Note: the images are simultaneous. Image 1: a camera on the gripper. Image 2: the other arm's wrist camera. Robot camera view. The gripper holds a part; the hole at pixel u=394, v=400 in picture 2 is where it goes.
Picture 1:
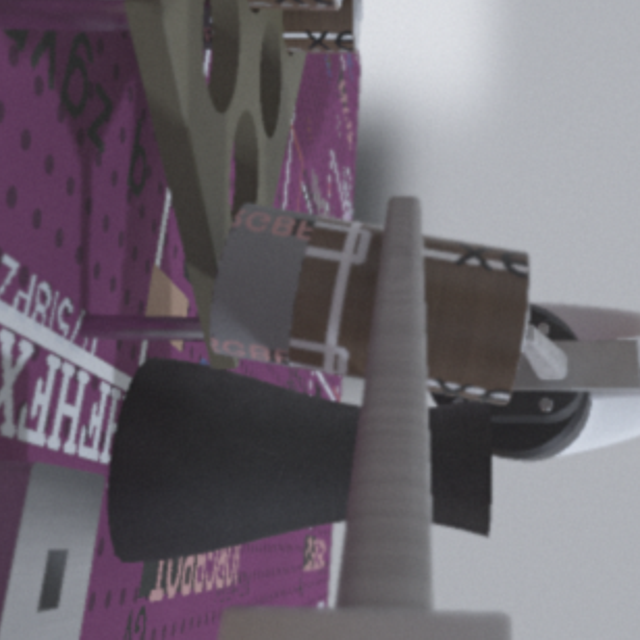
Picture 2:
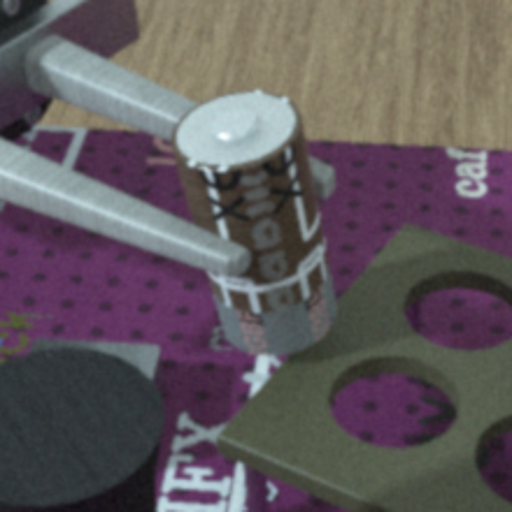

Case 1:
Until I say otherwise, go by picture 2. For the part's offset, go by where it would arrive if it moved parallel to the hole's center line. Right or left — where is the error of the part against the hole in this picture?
Left
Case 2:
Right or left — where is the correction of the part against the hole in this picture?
Right
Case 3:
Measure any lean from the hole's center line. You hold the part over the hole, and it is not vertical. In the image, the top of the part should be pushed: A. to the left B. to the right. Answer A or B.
B
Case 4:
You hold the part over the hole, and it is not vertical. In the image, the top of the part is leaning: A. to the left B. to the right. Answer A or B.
A
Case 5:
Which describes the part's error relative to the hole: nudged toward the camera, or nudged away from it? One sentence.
It's nudged away from the camera.
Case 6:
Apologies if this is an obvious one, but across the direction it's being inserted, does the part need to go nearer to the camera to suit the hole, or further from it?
nearer
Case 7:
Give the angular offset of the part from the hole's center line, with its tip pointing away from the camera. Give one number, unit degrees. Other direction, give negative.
2
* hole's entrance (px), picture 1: [245, 177]
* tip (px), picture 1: [231, 276]
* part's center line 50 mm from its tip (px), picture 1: [516, 327]
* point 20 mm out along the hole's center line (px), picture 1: [341, 179]
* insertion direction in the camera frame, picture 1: [-1.00, -0.02, 0.01]
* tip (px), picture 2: [279, 316]
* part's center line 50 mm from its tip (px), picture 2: [235, 127]
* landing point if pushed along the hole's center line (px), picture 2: [280, 330]
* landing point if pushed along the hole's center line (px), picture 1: [206, 276]
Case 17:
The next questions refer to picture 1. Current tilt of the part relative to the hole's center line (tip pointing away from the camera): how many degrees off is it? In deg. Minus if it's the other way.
0
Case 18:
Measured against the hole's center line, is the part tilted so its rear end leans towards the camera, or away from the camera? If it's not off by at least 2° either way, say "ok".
ok
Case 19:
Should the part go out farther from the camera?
Yes
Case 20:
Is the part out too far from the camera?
No
